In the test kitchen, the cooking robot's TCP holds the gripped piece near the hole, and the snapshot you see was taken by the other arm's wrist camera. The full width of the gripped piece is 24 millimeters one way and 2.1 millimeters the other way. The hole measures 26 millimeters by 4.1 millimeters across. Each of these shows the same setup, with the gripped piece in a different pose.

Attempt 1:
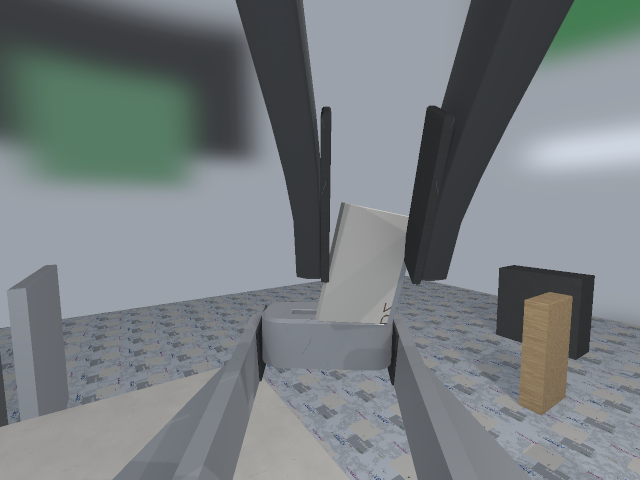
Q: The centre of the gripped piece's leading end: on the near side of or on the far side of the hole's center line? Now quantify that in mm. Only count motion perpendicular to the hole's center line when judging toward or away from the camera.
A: near side, 13.6 mm
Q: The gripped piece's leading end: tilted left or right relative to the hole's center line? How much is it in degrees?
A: left, 11.7°
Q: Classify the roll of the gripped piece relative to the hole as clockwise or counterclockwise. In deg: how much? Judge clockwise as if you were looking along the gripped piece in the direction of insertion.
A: counterclockwise, 24.0°
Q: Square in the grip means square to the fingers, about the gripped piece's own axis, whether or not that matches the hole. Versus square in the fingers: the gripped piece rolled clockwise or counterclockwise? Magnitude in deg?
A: counterclockwise, 24.0°
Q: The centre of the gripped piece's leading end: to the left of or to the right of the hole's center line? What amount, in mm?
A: right, 7.3 mm
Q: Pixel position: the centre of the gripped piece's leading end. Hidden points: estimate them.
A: [355, 321]
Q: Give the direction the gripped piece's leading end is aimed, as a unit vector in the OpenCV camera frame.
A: [-0.21, 0.97, 0.15]

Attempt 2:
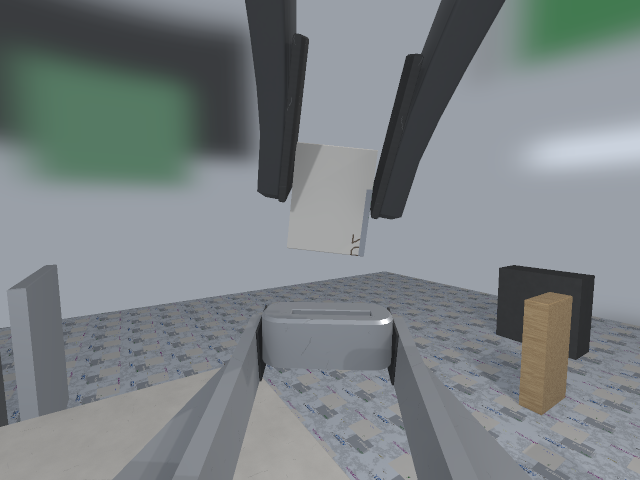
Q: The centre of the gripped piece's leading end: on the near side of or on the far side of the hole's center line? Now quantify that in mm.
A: near side, 2.5 mm
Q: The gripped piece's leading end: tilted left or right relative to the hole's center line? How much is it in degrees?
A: left, 5.8°
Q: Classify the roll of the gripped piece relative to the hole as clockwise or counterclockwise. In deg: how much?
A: 0.0°
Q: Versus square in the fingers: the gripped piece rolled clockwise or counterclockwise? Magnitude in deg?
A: counterclockwise, 0.2°
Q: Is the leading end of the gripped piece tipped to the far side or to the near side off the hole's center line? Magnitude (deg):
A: far side, 0.8°
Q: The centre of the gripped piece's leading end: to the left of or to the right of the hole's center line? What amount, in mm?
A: left, 2.1 mm
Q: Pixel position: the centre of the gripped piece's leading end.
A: [325, 251]
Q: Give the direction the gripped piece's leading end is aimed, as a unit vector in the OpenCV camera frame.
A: [-0.10, 0.98, 0.16]

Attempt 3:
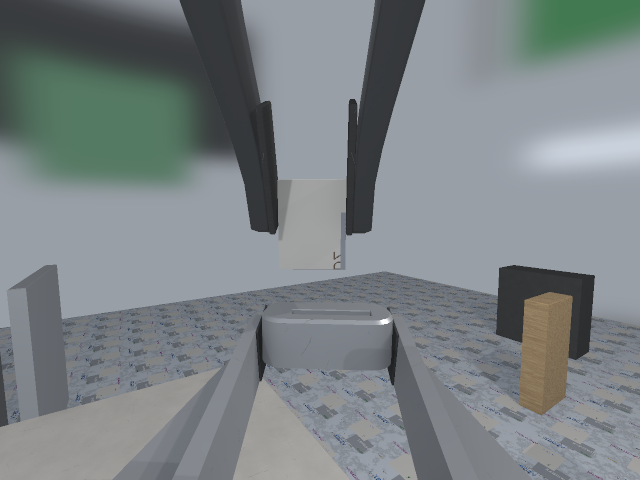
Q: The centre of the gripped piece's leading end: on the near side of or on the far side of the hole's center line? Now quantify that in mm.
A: far side, 12.5 mm
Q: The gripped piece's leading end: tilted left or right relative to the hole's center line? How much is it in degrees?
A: right, 0.5°
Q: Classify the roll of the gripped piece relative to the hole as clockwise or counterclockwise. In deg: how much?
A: counterclockwise, 0.1°
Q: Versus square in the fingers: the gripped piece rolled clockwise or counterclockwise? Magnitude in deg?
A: counterclockwise, 2.1°
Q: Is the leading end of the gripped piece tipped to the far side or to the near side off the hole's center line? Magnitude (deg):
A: far side, 0.3°
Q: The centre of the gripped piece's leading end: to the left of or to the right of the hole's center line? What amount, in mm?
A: left, 6.7 mm
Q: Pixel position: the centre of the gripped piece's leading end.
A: [312, 268]
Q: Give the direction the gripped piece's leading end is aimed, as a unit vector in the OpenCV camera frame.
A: [0.00, 0.99, 0.15]

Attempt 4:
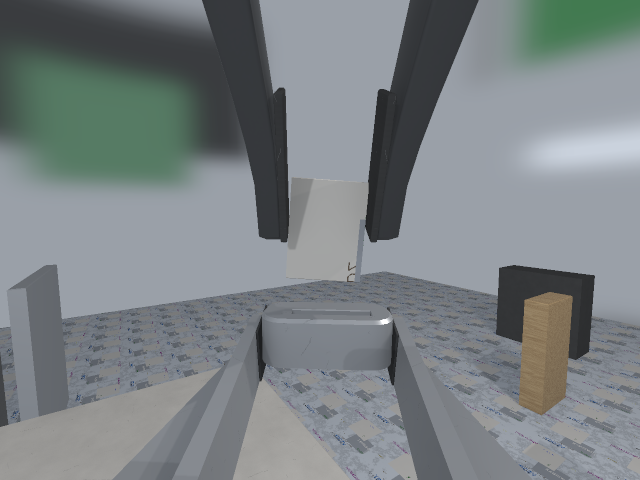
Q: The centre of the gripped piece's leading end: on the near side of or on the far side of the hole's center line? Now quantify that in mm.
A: far side, 0.1 mm
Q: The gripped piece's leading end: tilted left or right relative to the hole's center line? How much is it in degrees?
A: left, 3.8°
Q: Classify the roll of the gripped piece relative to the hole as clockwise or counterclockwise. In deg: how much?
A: counterclockwise, 3.9°
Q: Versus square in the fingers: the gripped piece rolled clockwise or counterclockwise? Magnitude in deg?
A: 0.0°
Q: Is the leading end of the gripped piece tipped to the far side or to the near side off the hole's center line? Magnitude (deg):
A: far side, 0.1°
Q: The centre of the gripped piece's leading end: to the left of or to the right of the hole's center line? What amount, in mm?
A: left, 2.9 mm
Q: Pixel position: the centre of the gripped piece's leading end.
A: [322, 279]
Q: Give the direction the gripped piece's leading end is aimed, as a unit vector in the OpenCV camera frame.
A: [-0.07, 0.99, 0.15]

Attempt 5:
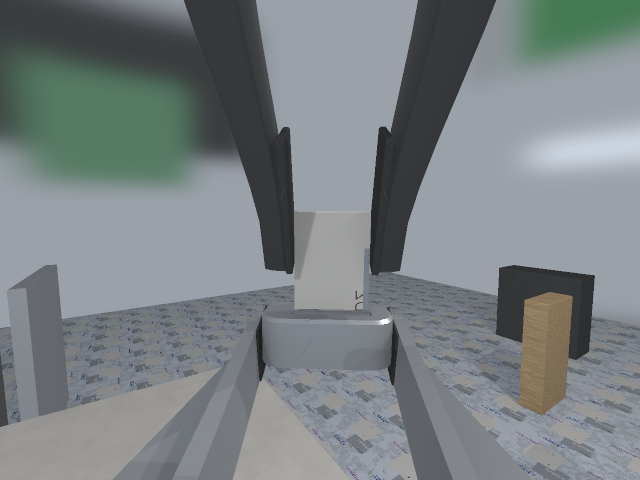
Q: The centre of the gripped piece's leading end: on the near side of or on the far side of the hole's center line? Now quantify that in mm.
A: 0.0 mm
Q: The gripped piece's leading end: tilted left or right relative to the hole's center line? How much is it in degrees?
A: 0.0°
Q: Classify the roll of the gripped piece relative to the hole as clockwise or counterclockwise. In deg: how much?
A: 0.0°
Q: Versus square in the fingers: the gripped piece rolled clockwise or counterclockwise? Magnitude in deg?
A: 0.0°
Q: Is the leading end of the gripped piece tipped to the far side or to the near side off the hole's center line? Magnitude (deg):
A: 0.0°
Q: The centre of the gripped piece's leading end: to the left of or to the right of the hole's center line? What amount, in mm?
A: 0.0 mm
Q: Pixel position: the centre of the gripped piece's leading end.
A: [331, 308]
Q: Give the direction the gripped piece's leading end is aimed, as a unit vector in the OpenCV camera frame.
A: [0.00, 0.99, 0.14]

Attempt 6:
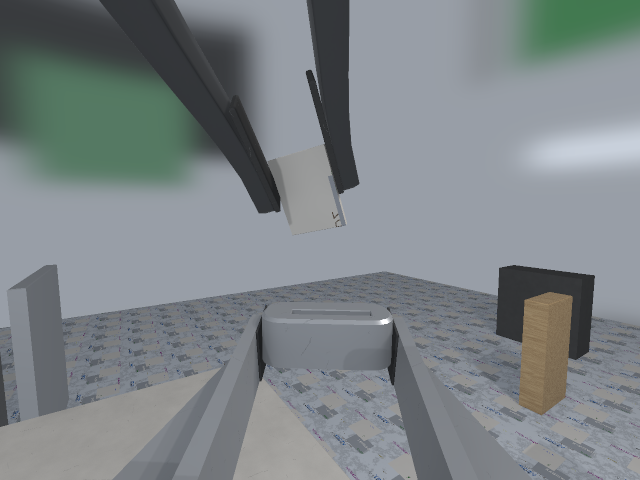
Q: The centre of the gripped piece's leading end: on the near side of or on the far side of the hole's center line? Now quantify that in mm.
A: far side, 29.1 mm
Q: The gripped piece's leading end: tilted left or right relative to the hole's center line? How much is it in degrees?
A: right, 16.5°
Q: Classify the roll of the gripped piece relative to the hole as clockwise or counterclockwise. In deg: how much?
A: clockwise, 16.8°
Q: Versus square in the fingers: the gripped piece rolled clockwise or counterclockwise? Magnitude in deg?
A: clockwise, 16.8°
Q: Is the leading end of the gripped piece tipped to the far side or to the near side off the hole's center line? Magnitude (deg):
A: far side, 11.8°
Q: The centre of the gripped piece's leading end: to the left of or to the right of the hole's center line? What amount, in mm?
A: left, 4.7 mm
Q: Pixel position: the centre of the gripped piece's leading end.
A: [319, 229]
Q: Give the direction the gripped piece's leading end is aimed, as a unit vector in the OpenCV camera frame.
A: [0.29, 0.90, 0.32]

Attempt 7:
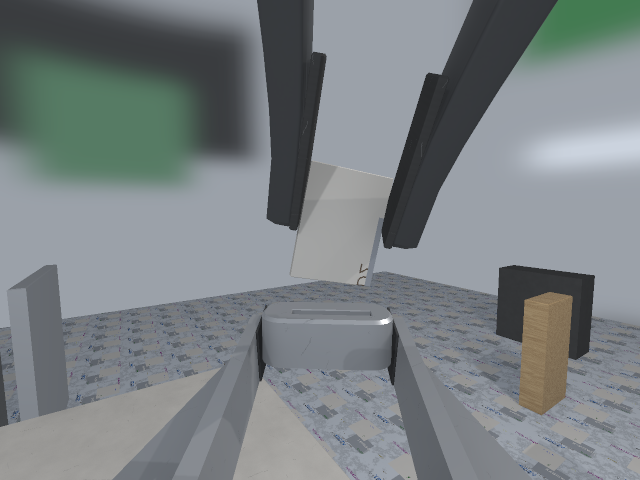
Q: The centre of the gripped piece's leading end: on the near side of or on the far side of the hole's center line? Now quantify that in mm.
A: near side, 11.0 mm
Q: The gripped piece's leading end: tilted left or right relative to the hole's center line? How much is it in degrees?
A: left, 10.4°
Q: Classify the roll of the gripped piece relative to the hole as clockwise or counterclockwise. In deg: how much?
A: counterclockwise, 15.3°
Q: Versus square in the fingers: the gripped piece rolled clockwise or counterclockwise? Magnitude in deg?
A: counterclockwise, 15.3°
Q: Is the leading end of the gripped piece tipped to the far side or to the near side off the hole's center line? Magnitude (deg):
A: near side, 1.1°
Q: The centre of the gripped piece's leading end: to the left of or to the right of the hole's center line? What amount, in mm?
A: left, 0.4 mm
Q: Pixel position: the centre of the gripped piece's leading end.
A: [330, 281]
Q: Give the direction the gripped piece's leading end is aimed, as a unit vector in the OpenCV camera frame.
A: [-0.19, 0.97, 0.13]

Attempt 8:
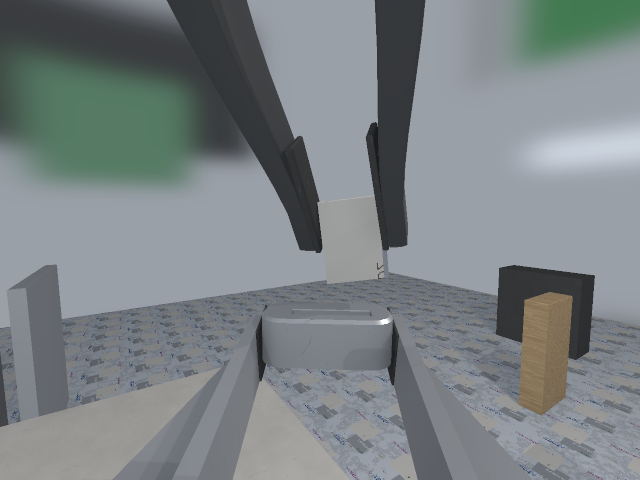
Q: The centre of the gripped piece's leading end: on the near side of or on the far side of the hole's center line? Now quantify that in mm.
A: far side, 20.6 mm
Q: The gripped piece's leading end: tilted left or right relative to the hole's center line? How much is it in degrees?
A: right, 6.9°
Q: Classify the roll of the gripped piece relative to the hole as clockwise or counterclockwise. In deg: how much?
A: counterclockwise, 0.6°
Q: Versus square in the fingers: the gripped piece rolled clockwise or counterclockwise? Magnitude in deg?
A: counterclockwise, 17.4°
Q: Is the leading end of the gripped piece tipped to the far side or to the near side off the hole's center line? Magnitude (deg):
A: far side, 3.5°
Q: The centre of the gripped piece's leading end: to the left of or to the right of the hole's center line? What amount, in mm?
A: right, 9.2 mm
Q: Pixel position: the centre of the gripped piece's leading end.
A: [357, 280]
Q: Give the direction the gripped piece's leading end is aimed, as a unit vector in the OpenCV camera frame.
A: [0.12, 0.97, 0.19]
